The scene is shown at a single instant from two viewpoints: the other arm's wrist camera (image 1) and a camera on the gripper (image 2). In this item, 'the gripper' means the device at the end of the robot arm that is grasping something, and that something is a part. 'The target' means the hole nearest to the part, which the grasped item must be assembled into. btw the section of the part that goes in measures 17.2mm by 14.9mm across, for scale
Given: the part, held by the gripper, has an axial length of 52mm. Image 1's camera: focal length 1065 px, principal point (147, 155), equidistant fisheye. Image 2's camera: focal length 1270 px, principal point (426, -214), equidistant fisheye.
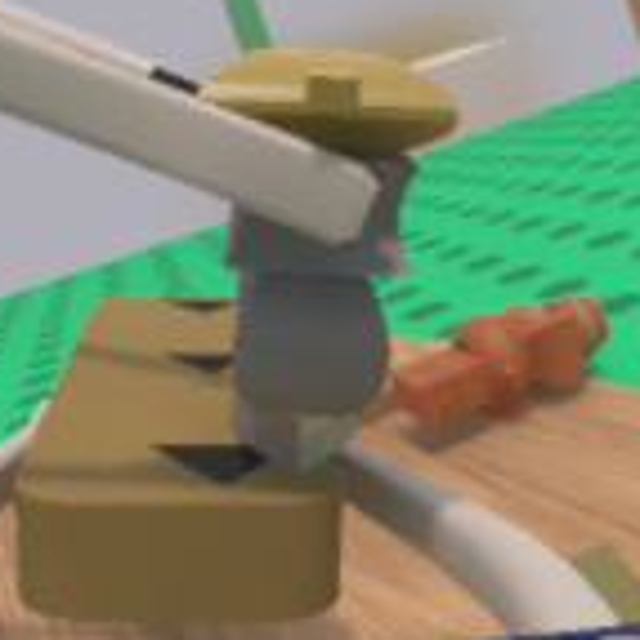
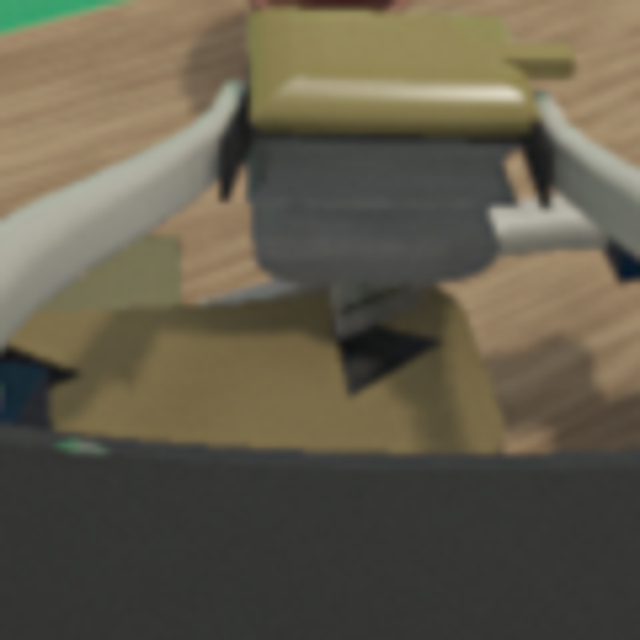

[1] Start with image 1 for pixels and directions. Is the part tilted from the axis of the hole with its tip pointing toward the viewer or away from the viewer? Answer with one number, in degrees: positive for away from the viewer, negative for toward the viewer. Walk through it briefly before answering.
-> If it were straight, the part would be seen about 72° from end-on
It's seen about 67° from end-on
Its rear end leans 72 - 67 = 5° toward the viewer, so its tip points away from the viewer
So: 5
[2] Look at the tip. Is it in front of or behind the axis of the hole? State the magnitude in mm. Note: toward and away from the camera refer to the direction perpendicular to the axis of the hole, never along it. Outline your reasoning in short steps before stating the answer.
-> Image 1: tip at (294, 449), hole at (222, 457)
Image 2: tip at (361, 306), hole at (374, 349)
Let g be the gap along the axis, d the offset away from image 1's camera, and s the offset to the right in image 1
s ≈ 9.4 mm
In image 1 it looks 1.1 mm out along the axis: 0.95 g + 0.32 d - 0.01 s = 1.1
In image 2 it looks -2.1 mm across the axis (right is positive): -0.99 d - 0.11 s = -2.1
Solving: g = 0.9 mm, d = 1.1 mm
So: behind, 1.1 mm
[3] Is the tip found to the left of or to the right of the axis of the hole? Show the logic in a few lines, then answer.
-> Tip at (294, 449), hole at (222, 457)
Gap along the axis ≈ 0.9 mm
Pushed straight in, it lands at (294, 456)
Its miss has a component of 71.7 px to the right
Scale that way ≈ 7.65 px/mm
Offset = 71.7 / 7.65 = 9.4 mm
So: right
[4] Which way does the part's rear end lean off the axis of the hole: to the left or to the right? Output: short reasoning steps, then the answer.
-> Tip at (294, 449)
50 mm back along its center line: (318, 66)
If it were straight, that would be at (298, 66)
The difference has a component of 18.7 px to the right
At about 8.03 px/mm, that's 18.7 / 8.03 = 2.3 mm
Its rear end leans asin(2.3 / 50) = 3° that way, so its tip points to the left
So: right
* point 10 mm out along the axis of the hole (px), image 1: (223, 385)
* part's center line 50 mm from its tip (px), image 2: (391, 48)
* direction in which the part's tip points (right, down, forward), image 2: [-0.11, 0.95, 0.31]
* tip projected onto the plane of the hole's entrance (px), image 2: (361, 310)
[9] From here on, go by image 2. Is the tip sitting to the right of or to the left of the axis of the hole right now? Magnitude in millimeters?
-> left, 2.0 mm
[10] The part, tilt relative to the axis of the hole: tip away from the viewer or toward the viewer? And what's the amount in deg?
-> toward, 3°
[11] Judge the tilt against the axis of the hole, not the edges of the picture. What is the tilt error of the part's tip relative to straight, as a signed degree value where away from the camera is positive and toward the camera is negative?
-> -3°
